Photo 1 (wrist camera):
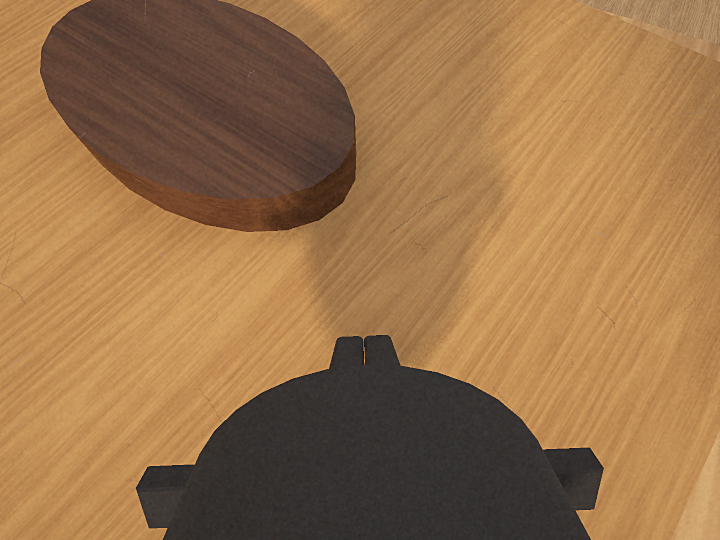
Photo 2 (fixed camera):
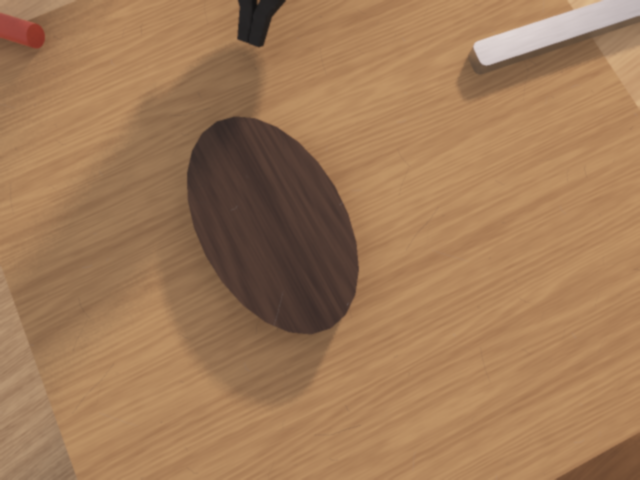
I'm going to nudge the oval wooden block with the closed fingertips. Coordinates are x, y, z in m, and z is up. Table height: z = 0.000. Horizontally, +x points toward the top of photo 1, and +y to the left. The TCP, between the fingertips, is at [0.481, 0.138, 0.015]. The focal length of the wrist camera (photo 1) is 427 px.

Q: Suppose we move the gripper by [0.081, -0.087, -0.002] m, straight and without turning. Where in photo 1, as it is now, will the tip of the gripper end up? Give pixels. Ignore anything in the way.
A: [593, 141]

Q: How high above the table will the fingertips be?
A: 0.012 m

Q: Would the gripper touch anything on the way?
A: No
